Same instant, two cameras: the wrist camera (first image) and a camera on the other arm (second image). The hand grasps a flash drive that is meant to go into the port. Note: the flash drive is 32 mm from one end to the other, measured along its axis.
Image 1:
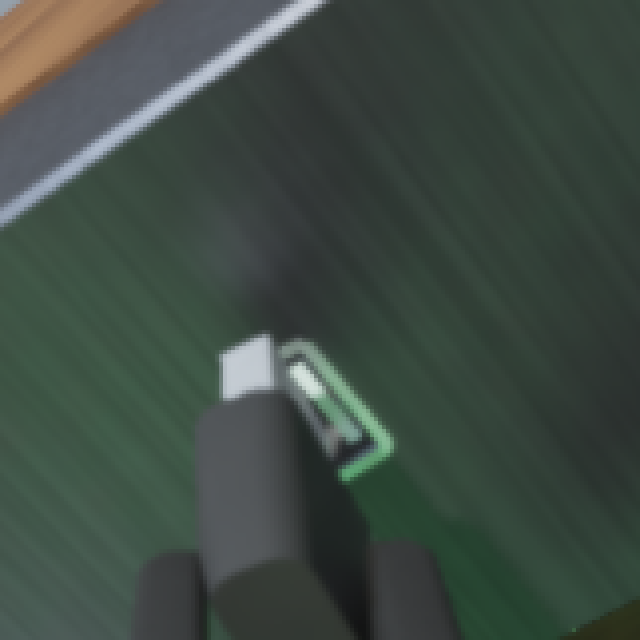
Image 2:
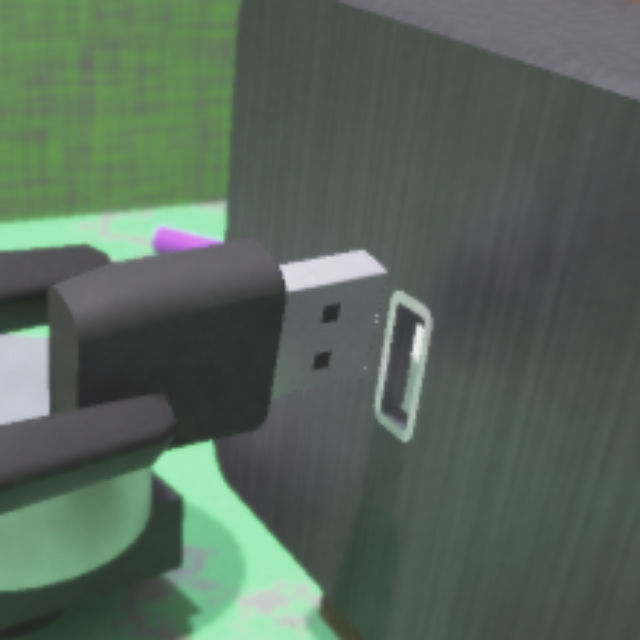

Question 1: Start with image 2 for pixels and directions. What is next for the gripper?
Tilt the flash drive's tail end 2° up in the image, pivoting on its leading end. Turn it 9° counterclockwise, as seen from its tail end. Move the flash drive 6 mm down in the image and 3 mm farther from the camera. Then slide it straight in.

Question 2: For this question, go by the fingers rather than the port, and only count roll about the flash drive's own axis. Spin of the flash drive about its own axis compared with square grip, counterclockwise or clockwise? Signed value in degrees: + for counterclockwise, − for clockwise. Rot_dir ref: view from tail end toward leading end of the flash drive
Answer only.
24

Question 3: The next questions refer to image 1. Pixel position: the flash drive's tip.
(275, 396)

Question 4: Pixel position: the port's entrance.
(318, 413)

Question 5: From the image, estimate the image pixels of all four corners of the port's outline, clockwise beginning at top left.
(253, 379), (301, 349), (381, 447), (334, 474)

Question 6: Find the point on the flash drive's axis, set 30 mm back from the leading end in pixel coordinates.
(298, 631)

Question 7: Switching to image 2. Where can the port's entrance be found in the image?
(402, 367)

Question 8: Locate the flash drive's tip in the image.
(365, 314)

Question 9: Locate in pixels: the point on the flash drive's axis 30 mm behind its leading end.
(82, 373)

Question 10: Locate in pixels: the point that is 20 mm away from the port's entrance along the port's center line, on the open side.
(229, 399)

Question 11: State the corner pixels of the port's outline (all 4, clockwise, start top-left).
(397, 300), (426, 319), (406, 432), (380, 411)

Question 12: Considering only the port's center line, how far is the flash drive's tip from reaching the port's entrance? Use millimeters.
5 mm

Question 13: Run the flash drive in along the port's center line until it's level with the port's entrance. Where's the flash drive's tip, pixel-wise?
(411, 307)

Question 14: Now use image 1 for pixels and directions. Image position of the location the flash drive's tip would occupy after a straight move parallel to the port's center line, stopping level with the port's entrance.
(274, 362)
